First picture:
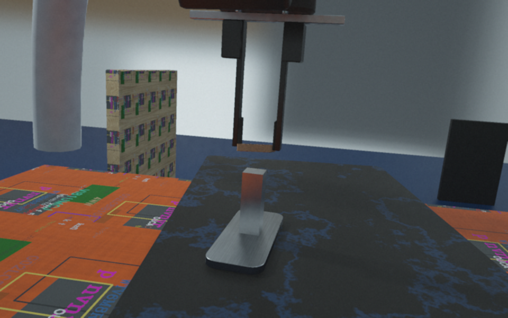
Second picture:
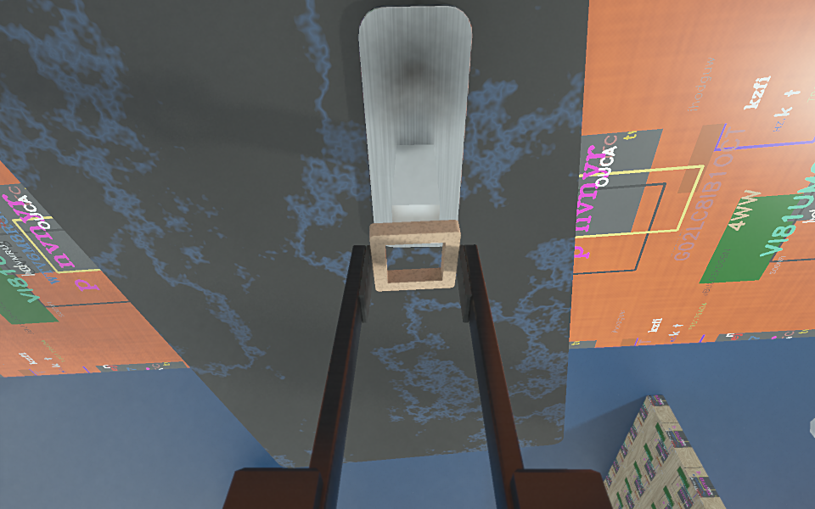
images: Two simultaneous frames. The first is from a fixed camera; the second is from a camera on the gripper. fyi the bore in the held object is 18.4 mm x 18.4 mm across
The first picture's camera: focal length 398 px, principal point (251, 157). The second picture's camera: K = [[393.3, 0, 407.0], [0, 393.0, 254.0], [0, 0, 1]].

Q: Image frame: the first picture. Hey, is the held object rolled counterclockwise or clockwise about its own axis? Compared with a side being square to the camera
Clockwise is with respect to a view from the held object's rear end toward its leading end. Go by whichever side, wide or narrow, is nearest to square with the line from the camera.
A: Clockwise

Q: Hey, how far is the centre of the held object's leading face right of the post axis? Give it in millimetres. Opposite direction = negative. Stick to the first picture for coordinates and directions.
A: 0.4

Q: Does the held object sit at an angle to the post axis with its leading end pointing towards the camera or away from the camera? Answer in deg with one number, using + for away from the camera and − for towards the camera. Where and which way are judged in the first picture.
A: -10

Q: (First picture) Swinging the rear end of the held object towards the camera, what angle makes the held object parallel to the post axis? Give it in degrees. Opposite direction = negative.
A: 10

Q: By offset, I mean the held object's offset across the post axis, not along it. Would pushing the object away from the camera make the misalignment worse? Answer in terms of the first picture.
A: No

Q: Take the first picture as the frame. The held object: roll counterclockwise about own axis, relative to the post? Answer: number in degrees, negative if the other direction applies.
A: 0

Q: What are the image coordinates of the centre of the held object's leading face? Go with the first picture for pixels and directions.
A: (256, 151)

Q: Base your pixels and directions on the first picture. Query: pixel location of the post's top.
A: (254, 171)

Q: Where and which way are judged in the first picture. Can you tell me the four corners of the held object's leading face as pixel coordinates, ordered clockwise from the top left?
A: (236, 151), (244, 150), (275, 151), (270, 152)

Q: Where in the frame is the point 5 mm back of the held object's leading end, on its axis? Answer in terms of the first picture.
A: (256, 145)

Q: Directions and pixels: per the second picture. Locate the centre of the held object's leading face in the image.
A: (414, 250)

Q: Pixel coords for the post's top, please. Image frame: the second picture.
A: (415, 225)

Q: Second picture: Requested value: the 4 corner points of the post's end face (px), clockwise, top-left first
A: (391, 205), (439, 204), (438, 243), (393, 243)

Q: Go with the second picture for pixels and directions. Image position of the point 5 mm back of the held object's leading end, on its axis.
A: (415, 262)

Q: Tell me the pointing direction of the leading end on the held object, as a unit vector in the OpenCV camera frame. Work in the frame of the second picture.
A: [-0.05, -0.74, 0.67]

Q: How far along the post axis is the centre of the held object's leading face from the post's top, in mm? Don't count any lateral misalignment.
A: 16.7 mm

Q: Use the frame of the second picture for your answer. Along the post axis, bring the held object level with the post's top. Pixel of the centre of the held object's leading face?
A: (414, 222)

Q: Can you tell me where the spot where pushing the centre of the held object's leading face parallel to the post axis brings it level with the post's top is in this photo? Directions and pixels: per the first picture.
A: (255, 171)

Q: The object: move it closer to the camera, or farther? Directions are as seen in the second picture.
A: Farther

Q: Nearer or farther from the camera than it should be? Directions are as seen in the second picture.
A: nearer

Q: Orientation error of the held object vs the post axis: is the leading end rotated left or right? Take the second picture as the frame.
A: Left
